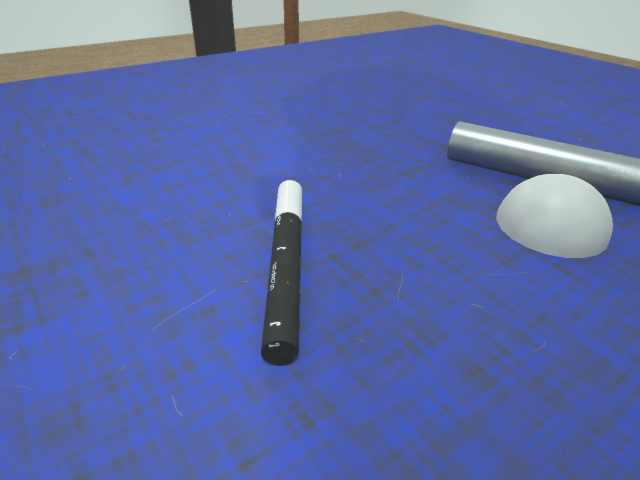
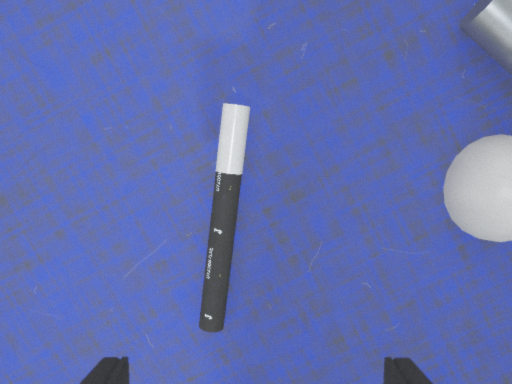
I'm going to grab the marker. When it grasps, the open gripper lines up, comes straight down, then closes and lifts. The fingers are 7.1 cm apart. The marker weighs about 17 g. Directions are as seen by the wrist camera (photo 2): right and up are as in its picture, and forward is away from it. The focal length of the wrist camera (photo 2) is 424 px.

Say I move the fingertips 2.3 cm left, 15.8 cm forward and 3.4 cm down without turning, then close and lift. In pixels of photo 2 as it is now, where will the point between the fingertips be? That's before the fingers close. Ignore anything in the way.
(221, 320)

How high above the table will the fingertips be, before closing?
0.2 cm

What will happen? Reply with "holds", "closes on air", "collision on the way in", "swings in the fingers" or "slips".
holds

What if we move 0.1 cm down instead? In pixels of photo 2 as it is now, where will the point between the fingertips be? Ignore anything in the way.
(256, 374)
